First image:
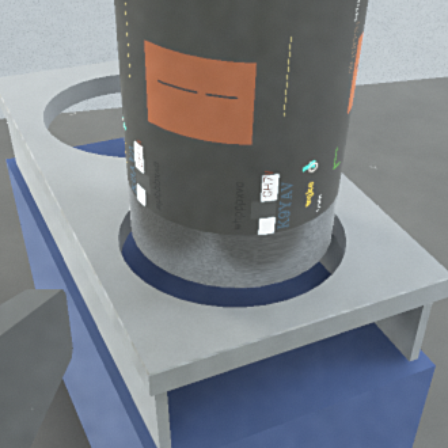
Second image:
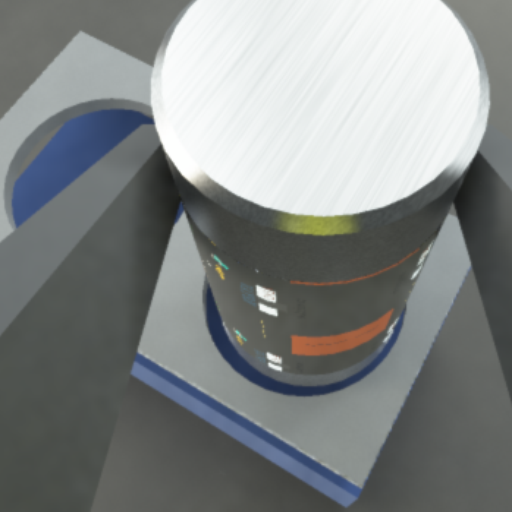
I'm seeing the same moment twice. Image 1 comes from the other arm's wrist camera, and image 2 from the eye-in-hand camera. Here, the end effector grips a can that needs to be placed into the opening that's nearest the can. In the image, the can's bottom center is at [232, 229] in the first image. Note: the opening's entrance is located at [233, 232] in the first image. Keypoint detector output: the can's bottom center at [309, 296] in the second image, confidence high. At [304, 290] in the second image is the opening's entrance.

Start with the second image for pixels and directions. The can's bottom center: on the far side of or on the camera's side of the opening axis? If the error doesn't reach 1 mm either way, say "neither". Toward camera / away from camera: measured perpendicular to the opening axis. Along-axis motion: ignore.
Camera's side

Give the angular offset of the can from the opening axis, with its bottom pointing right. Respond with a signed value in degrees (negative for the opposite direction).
-1

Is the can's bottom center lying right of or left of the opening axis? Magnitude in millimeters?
Right, 1 mm
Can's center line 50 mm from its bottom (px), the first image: [240, 41]
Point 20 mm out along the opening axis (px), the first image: [234, 167]
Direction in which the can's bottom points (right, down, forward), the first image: [-0.08, 0.73, 0.68]
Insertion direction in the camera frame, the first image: [-0.06, 0.74, 0.68]
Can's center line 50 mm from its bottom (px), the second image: [312, 232]
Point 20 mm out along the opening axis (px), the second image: [303, 269]
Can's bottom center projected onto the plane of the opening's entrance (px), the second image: [309, 299]
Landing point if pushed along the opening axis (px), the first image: [232, 239]
